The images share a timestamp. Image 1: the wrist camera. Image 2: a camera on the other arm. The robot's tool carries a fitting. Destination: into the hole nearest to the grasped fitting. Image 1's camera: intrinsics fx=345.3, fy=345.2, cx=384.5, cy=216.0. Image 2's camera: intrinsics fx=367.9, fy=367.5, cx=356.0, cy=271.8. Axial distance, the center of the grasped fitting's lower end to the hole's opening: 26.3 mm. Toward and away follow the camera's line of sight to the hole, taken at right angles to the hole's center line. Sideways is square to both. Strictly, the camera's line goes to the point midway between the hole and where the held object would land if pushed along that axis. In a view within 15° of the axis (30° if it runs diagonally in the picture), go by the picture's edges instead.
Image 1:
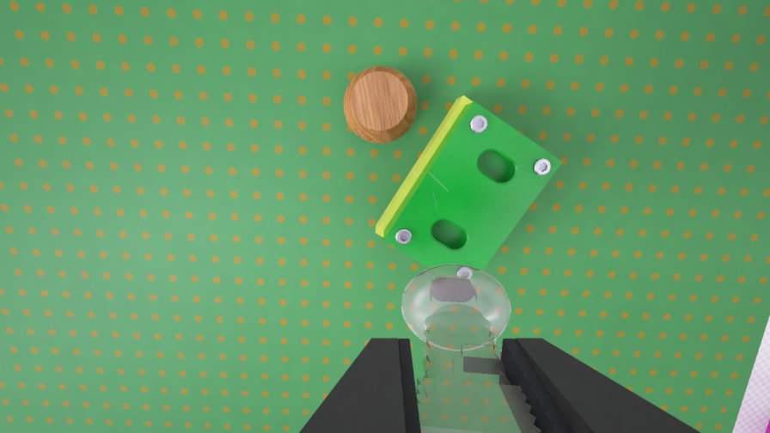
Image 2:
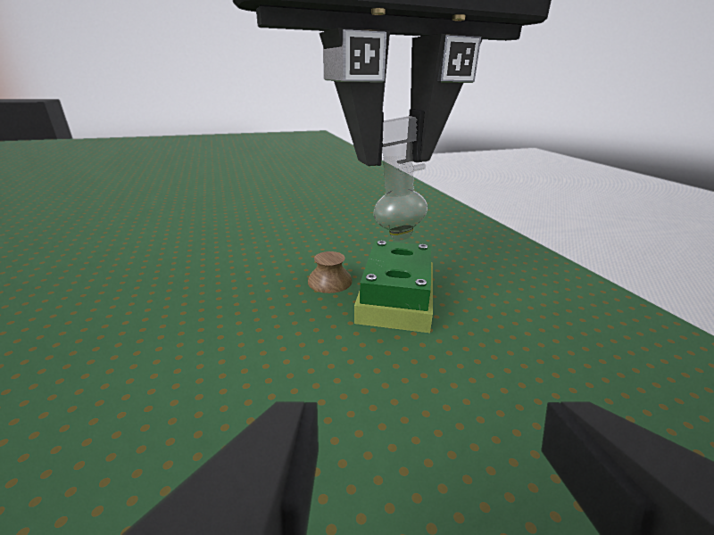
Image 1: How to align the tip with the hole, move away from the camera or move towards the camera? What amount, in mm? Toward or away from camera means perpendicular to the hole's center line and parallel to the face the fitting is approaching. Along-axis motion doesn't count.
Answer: Towards, 4.8 mm

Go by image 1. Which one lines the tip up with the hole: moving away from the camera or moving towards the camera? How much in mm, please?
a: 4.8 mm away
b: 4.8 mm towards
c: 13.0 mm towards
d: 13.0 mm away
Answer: b

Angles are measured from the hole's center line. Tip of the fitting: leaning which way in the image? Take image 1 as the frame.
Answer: Right

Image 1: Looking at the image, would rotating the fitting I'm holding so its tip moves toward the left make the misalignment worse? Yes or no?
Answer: No

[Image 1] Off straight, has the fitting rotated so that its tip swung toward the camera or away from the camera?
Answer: Away from the camera

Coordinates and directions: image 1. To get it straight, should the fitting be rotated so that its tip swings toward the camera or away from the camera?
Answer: Toward the camera

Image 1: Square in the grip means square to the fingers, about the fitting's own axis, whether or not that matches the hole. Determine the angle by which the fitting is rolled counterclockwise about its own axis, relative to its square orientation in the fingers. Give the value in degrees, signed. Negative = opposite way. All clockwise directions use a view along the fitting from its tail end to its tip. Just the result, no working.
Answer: 0

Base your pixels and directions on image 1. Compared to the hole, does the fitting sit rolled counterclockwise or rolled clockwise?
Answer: Counterclockwise
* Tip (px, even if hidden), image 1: (451, 283)
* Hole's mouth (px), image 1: (449, 235)
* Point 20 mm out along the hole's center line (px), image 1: (460, 252)
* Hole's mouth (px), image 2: (398, 273)
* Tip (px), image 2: (401, 237)
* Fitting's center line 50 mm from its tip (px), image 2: (397, 139)
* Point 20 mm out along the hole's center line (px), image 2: (400, 242)
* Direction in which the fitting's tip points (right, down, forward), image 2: [0.10, 0.85, 0.51]
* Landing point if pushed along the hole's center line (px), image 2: (398, 281)
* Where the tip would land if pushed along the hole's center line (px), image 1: (438, 254)

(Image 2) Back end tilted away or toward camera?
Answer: toward
